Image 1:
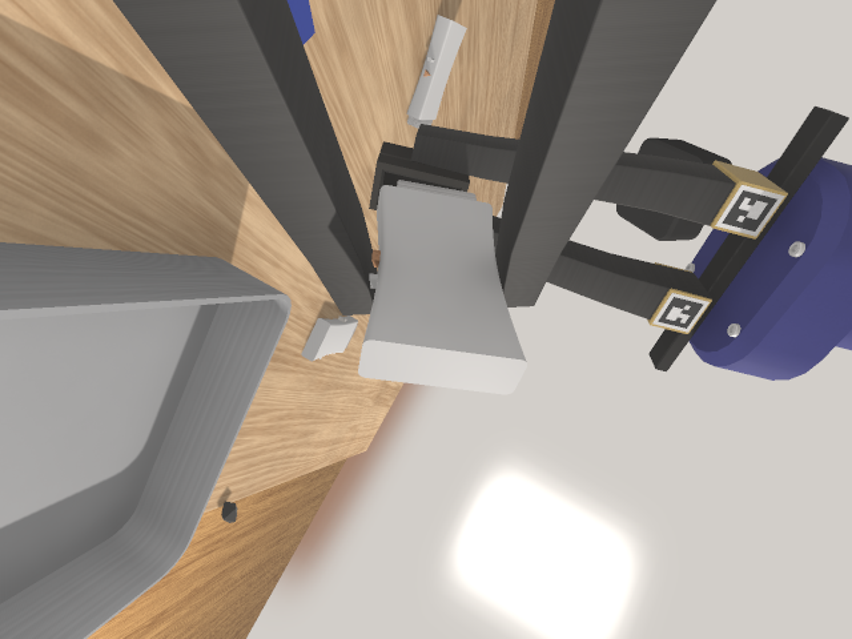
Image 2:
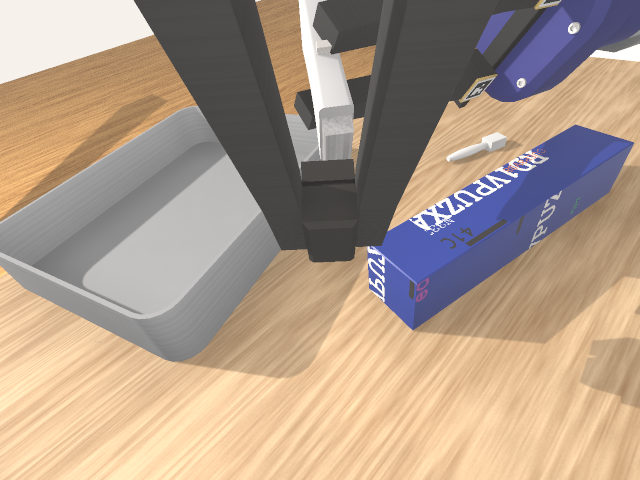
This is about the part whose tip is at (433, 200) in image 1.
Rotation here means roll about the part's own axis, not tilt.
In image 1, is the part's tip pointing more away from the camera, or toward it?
Away
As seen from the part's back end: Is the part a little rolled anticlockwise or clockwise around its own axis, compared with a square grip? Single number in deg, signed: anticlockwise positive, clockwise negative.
-14.7
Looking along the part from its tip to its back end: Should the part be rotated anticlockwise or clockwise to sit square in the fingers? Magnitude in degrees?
Clockwise, 14.7°
